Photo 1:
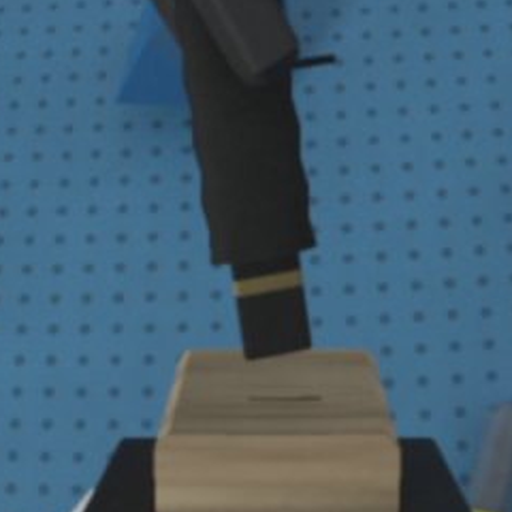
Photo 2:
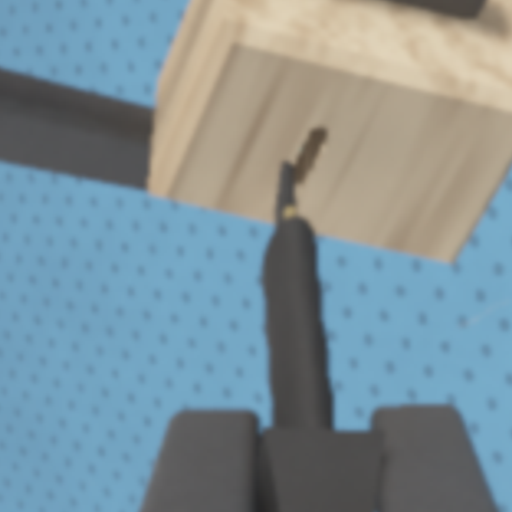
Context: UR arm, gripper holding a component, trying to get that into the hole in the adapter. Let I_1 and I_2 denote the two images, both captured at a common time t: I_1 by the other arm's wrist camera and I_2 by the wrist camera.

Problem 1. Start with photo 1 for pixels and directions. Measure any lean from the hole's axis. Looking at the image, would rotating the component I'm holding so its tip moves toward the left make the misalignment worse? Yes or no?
No
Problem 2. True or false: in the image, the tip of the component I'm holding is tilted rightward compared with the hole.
True
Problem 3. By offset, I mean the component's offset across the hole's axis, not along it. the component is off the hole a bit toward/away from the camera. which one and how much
toward, 2.5 mm
